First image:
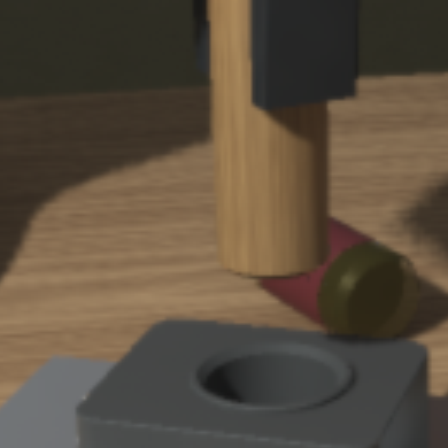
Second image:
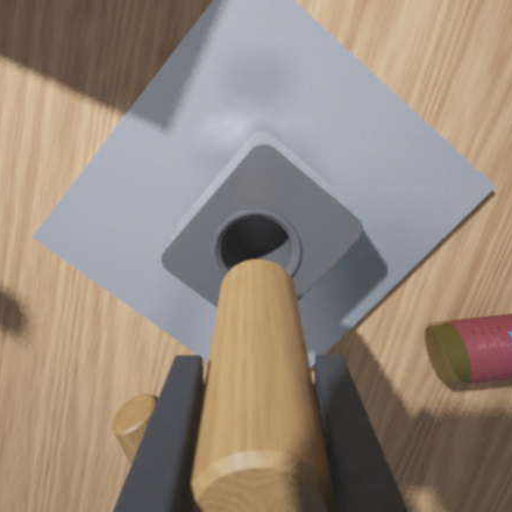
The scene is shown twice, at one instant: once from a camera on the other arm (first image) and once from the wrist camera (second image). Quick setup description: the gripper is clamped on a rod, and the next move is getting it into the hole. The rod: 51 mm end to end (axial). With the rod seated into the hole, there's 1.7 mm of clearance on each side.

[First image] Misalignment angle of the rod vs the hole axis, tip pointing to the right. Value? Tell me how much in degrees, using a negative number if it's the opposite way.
0
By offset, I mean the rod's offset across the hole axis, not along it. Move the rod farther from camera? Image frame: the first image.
No
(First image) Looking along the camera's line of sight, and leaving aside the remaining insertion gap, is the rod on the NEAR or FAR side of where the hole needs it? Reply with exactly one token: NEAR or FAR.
FAR
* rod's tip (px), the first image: (273, 261)
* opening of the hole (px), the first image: (271, 372)
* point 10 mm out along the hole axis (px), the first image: (270, 318)
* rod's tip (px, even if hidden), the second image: (257, 291)
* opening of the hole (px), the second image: (256, 252)
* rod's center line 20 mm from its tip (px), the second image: (258, 345)
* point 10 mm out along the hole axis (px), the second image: (256, 268)
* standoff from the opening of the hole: 20 mm
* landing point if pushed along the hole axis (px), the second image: (257, 255)
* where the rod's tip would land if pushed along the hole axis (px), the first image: (275, 370)
